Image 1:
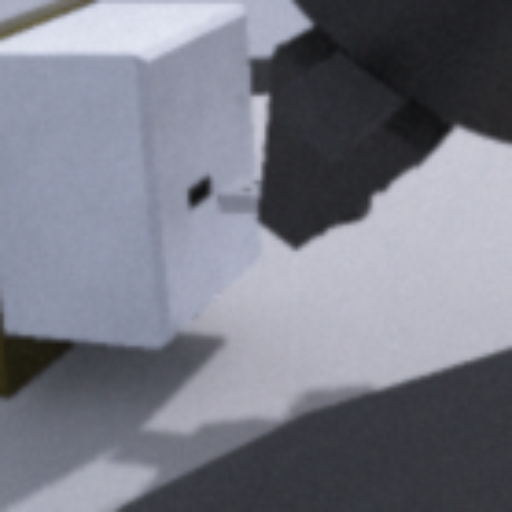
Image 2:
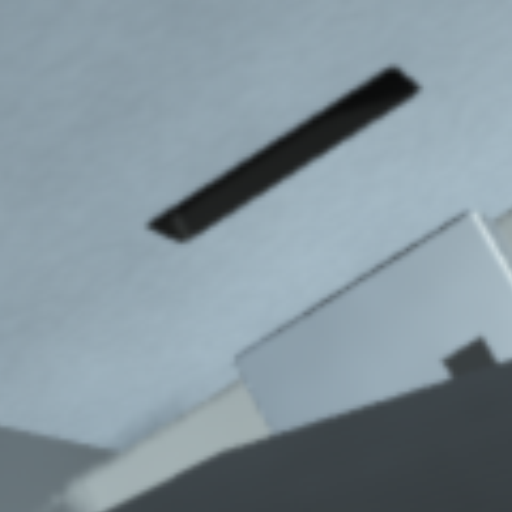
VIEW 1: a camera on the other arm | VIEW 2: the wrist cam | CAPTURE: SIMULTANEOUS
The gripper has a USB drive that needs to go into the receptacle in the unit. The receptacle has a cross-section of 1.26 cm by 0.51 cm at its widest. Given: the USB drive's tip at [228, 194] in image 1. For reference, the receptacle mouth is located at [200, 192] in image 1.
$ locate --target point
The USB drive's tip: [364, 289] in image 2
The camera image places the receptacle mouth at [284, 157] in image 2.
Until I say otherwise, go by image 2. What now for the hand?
It's lined up and straight, so slide it straight in.

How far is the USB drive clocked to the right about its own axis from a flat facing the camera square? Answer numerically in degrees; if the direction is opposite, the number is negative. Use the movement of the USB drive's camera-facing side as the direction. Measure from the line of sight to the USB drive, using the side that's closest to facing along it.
-10
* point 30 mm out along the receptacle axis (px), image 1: [328, 199]
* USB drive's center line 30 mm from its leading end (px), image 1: [358, 202]
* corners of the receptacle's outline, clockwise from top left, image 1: [187, 189], [210, 173], [212, 194], [189, 211]
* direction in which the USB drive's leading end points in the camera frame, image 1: [-0.94, -0.08, 0.33]
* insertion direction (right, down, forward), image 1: [-0.94, -0.08, 0.33]
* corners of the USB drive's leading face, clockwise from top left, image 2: [228, 357], [473, 203], [498, 222], [262, 369]
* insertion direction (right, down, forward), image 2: [-0.46, -0.84, 0.29]
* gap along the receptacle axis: 6.7 mm
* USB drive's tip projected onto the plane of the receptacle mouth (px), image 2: [289, 157]
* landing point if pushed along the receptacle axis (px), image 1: [200, 193]
